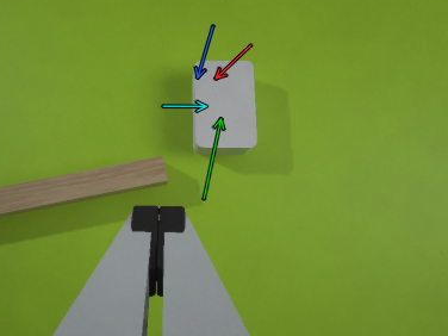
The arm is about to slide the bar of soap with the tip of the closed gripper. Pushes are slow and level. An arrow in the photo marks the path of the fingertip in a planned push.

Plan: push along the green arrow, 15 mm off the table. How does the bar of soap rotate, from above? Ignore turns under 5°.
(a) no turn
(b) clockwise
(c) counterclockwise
a
